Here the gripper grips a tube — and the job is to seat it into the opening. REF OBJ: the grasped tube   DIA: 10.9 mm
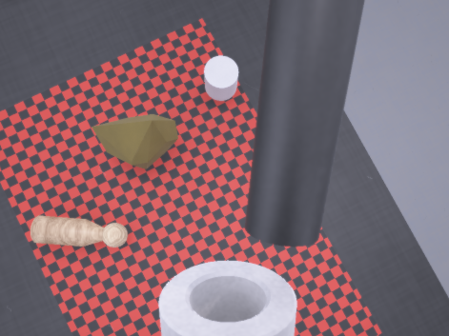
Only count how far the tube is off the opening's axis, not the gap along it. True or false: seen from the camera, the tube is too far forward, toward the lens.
False

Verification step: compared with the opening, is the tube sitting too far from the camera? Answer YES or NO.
YES

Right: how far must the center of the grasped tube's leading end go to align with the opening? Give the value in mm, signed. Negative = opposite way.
-8

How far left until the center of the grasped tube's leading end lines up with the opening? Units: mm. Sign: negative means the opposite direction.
8

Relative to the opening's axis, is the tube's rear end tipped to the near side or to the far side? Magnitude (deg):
3° to the far side

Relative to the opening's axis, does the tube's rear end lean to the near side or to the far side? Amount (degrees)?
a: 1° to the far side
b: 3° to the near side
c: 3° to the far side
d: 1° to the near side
c
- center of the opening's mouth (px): (227, 293)
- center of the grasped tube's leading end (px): (281, 230)
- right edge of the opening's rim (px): (266, 295)
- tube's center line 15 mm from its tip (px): (296, 126)
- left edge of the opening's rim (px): (189, 291)
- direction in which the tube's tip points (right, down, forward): [-0.08, 0.94, 0.33]
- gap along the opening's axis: 8 mm
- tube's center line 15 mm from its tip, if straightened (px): (288, 126)
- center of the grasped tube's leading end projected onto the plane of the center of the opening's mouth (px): (278, 279)
